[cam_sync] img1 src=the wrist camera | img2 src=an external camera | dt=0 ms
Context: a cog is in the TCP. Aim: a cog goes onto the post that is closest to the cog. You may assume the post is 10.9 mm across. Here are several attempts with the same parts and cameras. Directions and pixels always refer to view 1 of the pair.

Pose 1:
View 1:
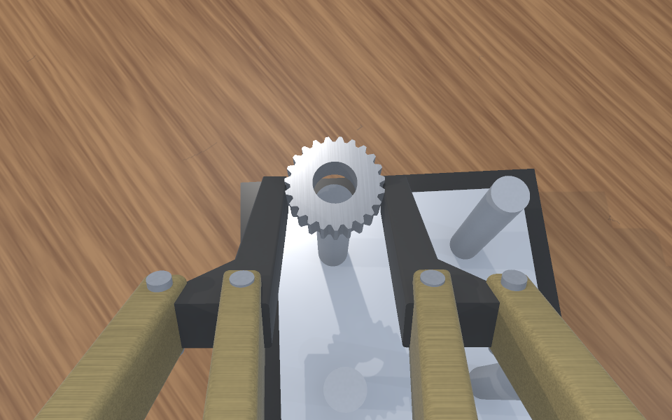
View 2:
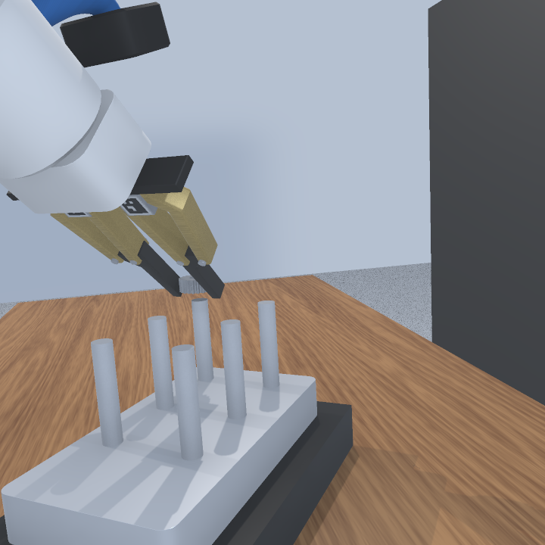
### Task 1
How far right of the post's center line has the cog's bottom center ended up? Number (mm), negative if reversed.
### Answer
0.0
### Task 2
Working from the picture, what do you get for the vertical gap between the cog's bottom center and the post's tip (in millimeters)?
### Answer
6.7

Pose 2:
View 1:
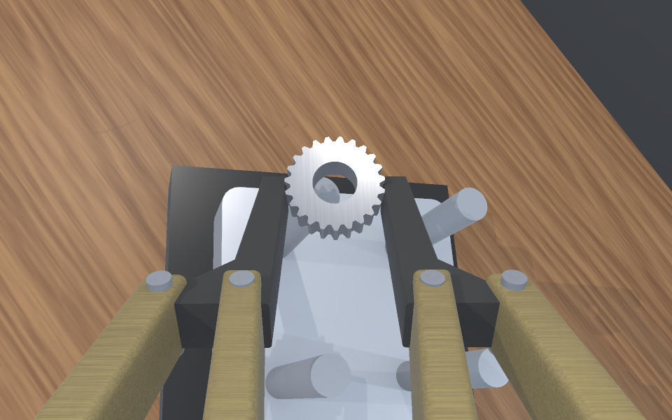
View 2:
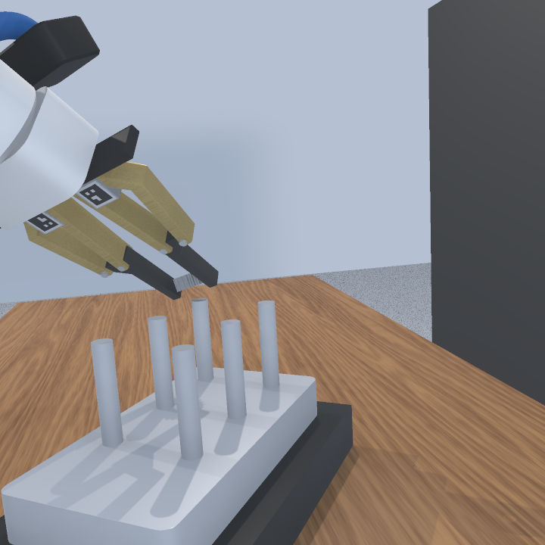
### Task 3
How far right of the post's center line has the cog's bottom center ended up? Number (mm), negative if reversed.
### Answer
0.3
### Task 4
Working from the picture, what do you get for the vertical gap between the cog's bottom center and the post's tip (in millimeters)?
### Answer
10.5

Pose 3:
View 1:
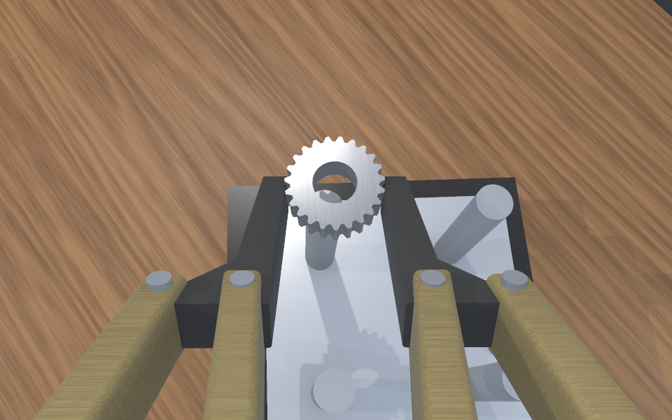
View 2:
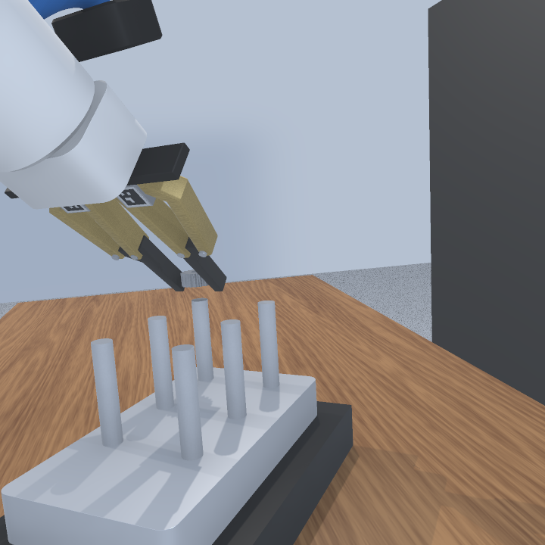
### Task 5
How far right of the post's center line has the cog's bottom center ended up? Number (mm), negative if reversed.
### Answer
2.1
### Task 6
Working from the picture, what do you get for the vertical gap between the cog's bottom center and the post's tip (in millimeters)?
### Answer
10.9

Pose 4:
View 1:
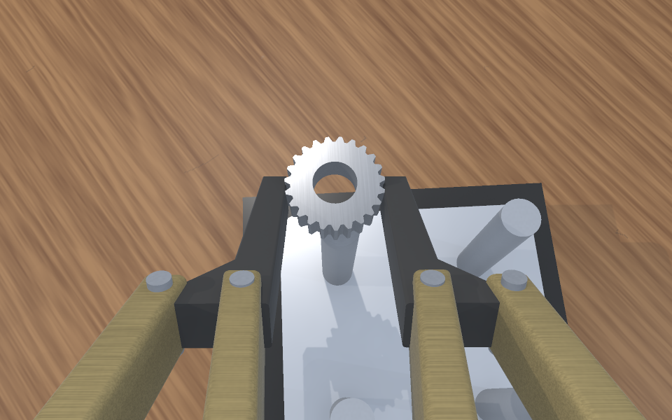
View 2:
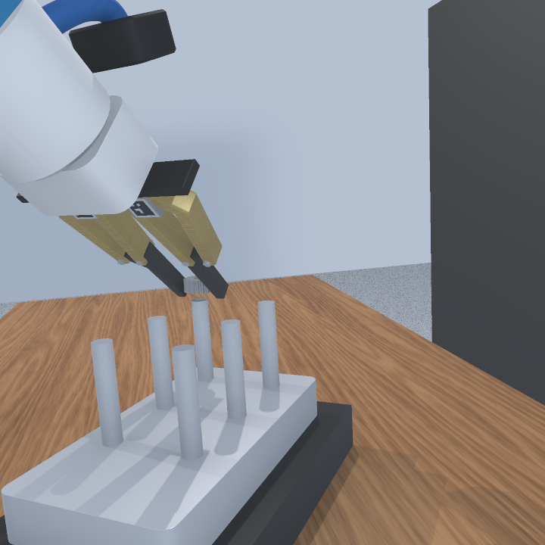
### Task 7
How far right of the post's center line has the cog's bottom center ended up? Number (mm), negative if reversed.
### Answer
-2.0
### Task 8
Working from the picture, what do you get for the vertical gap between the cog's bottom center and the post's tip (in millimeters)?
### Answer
5.0

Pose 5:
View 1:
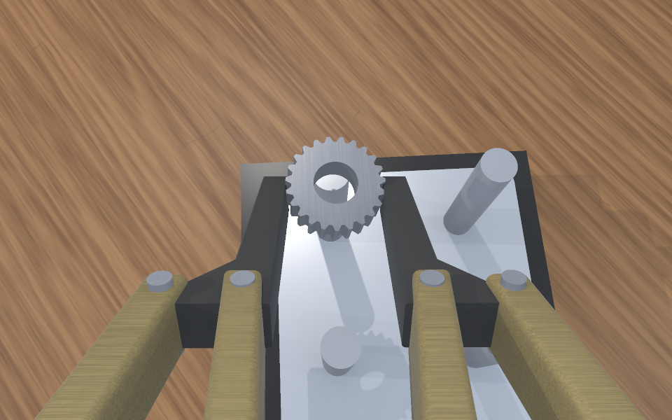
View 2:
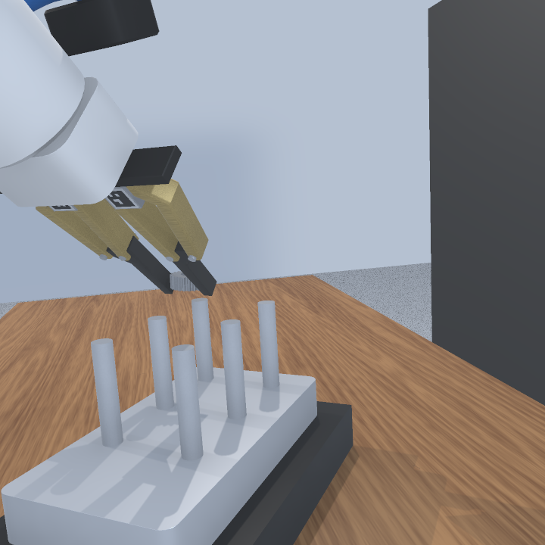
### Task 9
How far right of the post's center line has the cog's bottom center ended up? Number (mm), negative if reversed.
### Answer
0.8
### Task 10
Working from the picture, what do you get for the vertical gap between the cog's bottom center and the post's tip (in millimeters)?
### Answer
10.9
